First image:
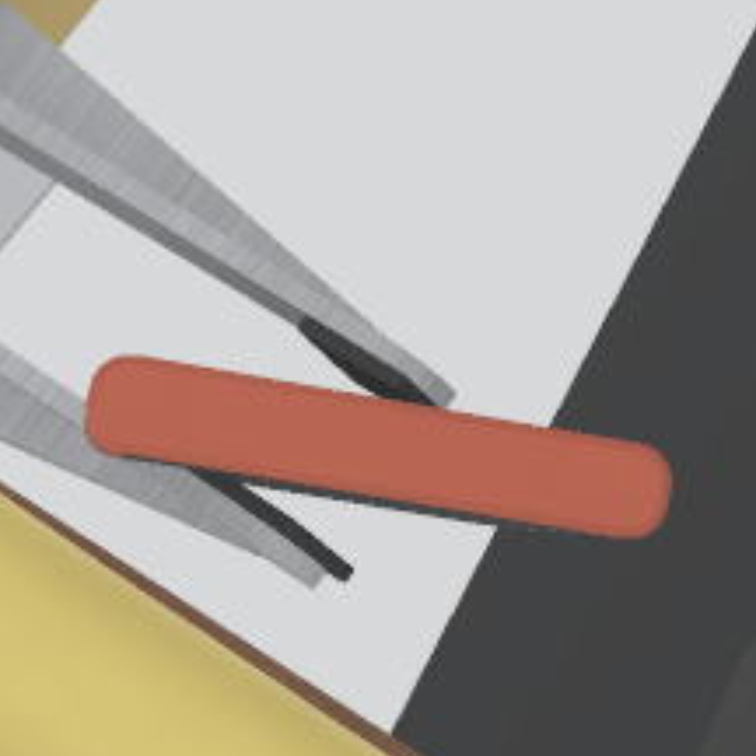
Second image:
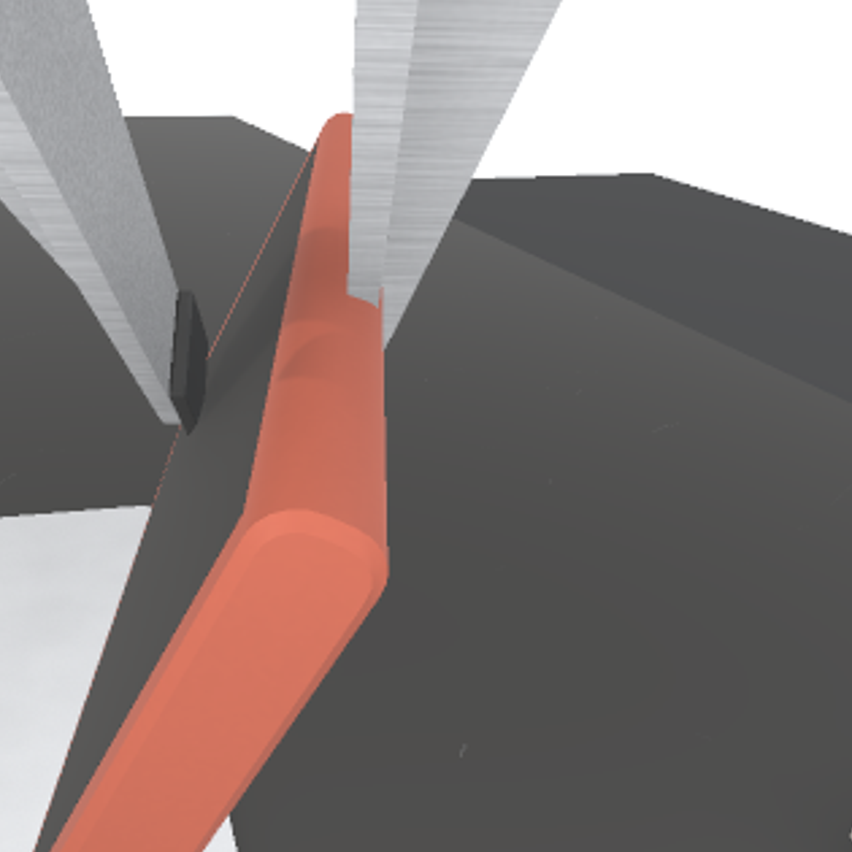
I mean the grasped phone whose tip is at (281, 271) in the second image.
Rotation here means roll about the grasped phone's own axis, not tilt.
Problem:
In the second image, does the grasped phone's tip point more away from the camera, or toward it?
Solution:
away
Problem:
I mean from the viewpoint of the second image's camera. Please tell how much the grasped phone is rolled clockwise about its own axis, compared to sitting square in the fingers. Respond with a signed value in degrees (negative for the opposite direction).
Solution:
+26
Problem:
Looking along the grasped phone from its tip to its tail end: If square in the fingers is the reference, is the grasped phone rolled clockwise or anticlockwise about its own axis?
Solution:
anticlockwise
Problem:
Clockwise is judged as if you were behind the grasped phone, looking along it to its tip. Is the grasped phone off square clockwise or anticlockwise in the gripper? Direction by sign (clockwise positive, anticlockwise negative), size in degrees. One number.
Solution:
+26
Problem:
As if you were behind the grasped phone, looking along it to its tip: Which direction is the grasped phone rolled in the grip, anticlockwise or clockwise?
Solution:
clockwise
